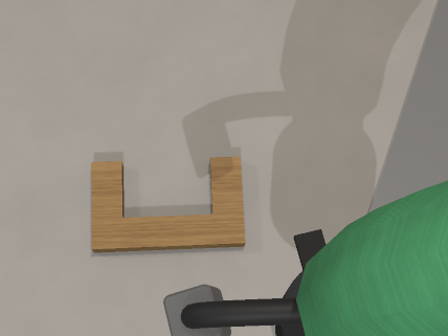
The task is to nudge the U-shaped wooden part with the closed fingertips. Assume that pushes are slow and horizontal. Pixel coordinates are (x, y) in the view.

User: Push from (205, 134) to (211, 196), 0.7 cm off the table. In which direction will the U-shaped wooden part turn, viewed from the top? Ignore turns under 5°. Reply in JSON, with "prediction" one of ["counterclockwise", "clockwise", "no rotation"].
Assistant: {"prediction": "clockwise"}
